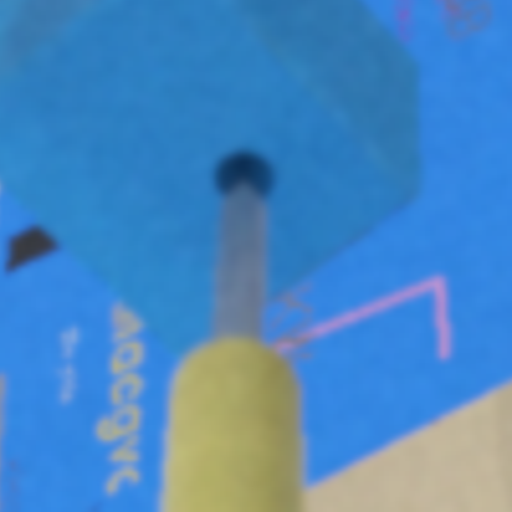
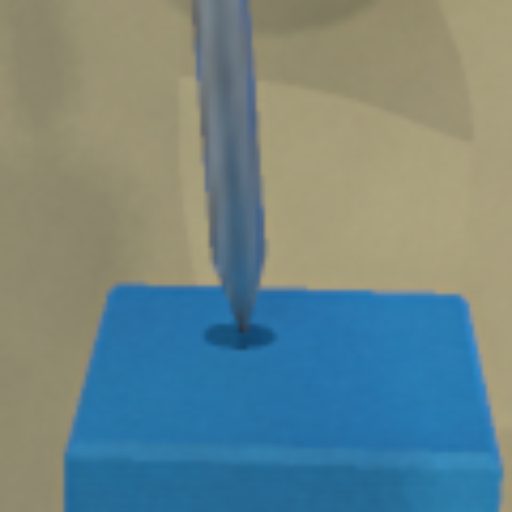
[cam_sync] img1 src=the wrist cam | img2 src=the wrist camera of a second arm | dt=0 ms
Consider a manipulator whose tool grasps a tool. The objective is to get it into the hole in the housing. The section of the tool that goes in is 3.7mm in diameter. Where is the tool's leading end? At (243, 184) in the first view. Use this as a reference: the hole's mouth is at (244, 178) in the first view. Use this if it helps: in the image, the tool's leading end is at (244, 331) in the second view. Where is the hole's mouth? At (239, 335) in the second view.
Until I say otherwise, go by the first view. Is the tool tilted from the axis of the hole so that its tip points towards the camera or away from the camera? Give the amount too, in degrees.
away, 5°
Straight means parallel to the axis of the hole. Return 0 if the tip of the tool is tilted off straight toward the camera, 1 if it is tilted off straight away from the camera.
1
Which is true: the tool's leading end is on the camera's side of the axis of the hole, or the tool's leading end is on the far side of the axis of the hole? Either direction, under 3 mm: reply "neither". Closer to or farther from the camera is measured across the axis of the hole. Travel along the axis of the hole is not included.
neither
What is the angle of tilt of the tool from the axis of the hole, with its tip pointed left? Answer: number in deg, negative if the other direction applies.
+2
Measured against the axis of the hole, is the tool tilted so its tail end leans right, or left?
right
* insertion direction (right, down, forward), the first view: [0.03, -0.60, 0.80]
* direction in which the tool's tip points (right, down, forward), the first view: [-0.01, -0.53, 0.85]
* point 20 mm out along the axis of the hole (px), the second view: (245, 49)
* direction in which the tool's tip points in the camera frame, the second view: [0.06, 0.87, 0.49]
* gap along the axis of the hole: 0 mm
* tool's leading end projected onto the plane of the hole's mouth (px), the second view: (244, 334)
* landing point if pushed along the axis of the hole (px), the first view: (243, 183)
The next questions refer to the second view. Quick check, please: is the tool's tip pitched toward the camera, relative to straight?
No
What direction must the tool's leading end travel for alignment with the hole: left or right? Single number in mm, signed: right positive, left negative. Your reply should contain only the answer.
0
